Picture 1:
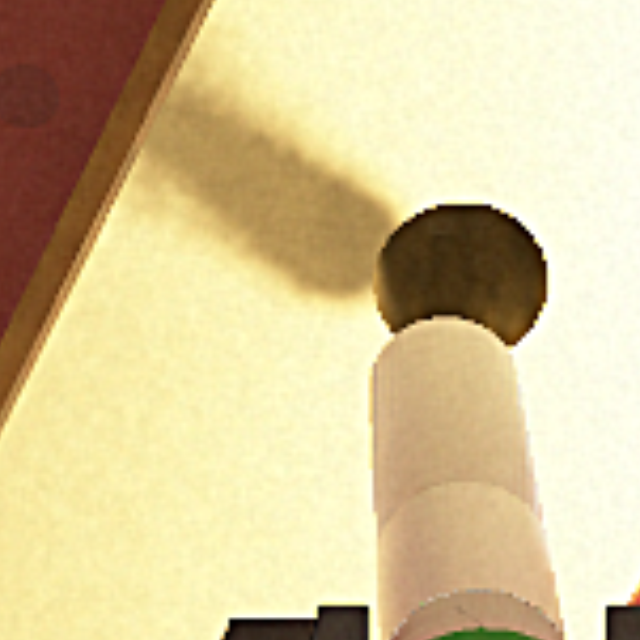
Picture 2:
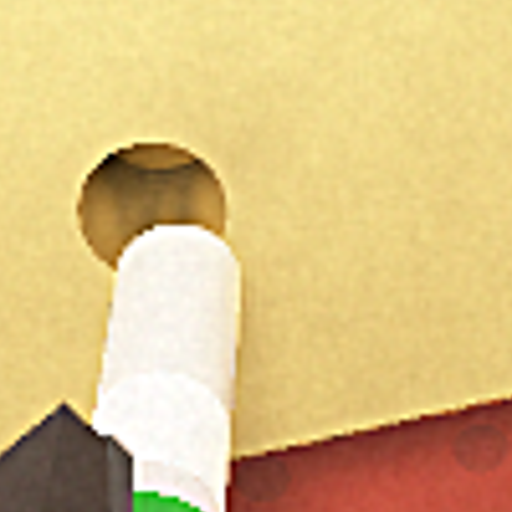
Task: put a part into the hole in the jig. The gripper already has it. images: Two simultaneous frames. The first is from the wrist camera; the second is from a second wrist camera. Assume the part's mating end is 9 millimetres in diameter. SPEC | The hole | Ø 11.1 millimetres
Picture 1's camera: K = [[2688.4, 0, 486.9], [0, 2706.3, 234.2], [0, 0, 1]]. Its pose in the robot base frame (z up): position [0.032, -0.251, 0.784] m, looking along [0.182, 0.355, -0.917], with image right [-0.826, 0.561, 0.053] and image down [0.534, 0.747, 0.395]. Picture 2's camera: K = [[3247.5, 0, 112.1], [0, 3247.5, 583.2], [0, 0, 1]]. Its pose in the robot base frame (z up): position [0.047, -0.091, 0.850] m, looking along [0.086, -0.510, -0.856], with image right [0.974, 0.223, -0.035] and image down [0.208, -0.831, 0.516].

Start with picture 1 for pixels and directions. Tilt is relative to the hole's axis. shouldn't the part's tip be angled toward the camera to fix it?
yes
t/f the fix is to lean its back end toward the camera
false
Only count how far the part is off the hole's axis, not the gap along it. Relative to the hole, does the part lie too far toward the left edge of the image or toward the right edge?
It lies too far toward the left edge.
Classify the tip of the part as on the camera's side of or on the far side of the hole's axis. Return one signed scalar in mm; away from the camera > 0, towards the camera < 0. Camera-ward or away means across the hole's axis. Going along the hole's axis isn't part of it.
1.4
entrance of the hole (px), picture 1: (461, 283)
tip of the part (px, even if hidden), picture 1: (443, 381)
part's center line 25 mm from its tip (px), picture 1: (465, 583)
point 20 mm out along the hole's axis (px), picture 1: (477, 431)
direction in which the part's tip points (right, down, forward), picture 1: [-0.06, -0.36, 0.93]
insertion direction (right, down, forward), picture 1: [-0.05, -0.40, 0.92]
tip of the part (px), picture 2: (179, 275)
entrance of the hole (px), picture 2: (152, 211)
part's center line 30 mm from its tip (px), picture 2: (154, 490)
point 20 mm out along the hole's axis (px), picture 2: (145, 333)
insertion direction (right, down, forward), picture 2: [0.03, -0.52, 0.86]
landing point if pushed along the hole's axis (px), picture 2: (181, 213)
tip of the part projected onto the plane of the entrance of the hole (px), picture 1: (436, 306)
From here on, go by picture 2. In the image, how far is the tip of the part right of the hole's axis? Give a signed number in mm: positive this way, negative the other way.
2.2
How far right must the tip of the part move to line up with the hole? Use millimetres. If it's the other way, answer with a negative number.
-2.2
